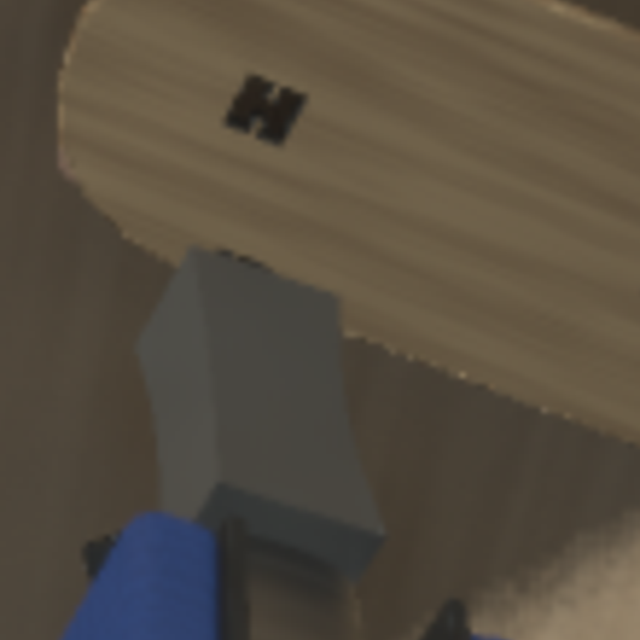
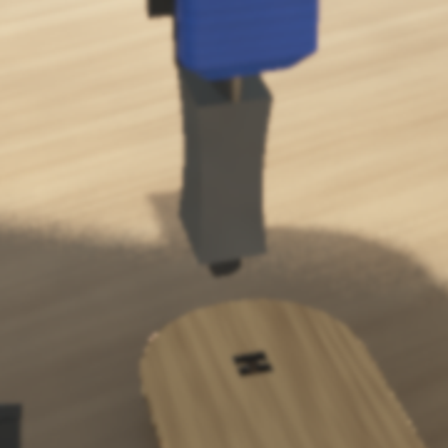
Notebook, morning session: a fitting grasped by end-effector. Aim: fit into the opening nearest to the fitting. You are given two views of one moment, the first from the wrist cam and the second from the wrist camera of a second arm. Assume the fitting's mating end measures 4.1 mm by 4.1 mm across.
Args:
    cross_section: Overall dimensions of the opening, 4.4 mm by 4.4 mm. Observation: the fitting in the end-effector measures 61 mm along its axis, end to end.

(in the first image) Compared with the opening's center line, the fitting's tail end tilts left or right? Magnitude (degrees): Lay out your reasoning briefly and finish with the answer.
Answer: Leading end at (229, 265)
30 mm back along its center line: (272, 585)
If it were straight, that would be at (236, 571)
The difference has a component of 35.0 px right
At about 17.82 px/mm, that's 35.0 / 17.82 = 2.0 mm
Its tail end leans asin(2.0 / 30) = 4° that way, so its leading end points left
Answer: 4 degrees right
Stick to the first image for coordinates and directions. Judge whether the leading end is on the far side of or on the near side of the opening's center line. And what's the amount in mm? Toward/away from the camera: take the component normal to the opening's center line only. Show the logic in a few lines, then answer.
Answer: The first image: leading end at (229, 265), opening at (265, 110)
The second image: leading end at (221, 271), opening at (252, 363)
Let g be the gap along the axis, d the offset away from the first image's camera, and s the offset to the right in the first image
s ≈ -2.9 mm
In the first image it looks 10.4 mm out along the axis: 0.51 g + 0.86 d + 0.01 s = 10.4
In the second image it looks 11.9 mm out along the axis: 0.78 g - 0.43 d - 0.45 s = 11.9
Solving: g = 15.3 mm, d = 3.1 mm
Answer: 3.1 mm to the far side
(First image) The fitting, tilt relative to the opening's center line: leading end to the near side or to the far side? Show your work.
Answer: Leading end at (229, 265)
30 mm back along its center line: (272, 585)
If it were straight, that would be at (236, 571)
The difference has a component of 15.9 px to the far side
At about 13.66 px/mm, that's 15.9 / 13.66 = 1.2 mm
Its tail end leans asin(1.2 / 30) = 2° that way, so its leading end points to the near side
Answer: Near side
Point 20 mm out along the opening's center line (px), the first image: (273, 268)
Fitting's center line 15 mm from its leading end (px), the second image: (222, 174)
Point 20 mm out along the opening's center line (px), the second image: (253, 241)
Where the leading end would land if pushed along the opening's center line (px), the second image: (222, 363)
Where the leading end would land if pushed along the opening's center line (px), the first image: (226, 146)
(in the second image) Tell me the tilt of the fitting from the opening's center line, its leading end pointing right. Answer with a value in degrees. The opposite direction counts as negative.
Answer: -1
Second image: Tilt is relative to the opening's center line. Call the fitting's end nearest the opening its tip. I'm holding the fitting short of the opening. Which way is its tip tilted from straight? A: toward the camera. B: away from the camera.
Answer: B
